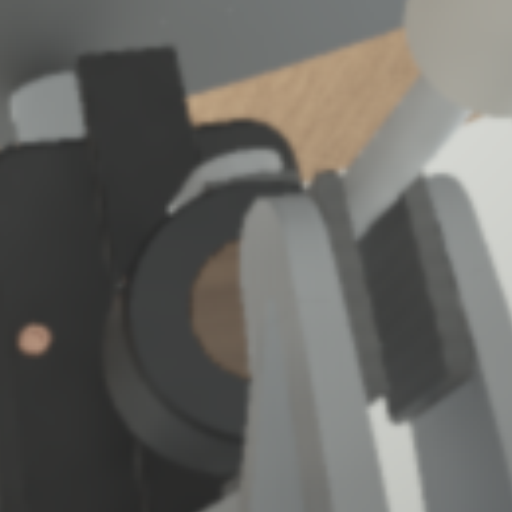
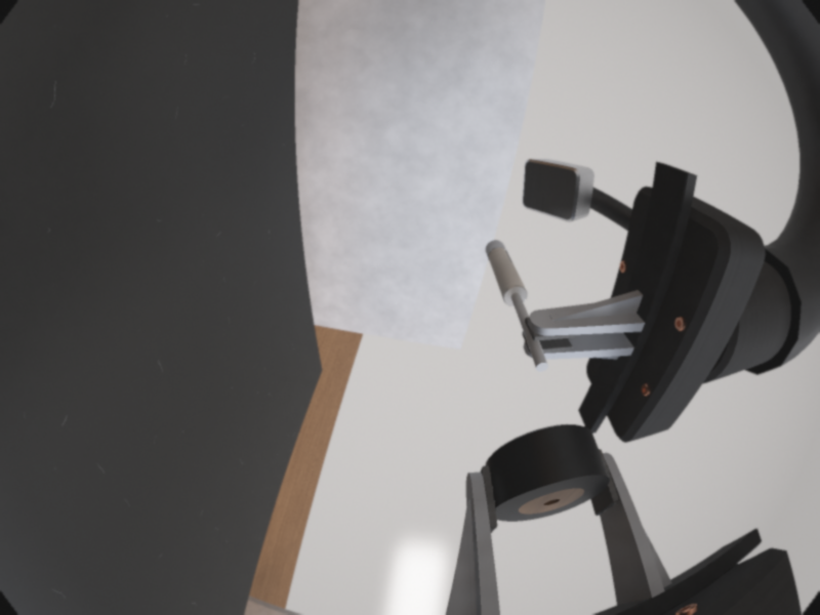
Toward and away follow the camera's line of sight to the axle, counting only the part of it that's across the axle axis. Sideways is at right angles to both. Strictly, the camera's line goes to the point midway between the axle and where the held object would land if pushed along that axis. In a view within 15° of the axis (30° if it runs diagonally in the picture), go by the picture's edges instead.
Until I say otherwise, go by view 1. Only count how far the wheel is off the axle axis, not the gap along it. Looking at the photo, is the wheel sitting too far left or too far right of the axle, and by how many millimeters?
Too far right, 8 mm
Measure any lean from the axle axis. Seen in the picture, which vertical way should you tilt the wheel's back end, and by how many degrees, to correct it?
Up, 3.0°
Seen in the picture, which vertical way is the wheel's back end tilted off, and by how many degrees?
Down, 3.0°
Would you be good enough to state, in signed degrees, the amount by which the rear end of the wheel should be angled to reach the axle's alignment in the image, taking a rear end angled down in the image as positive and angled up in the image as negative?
-3.0°
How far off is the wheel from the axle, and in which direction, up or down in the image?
5 mm up
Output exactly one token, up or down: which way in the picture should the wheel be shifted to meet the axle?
down
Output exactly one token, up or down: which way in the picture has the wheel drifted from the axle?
up
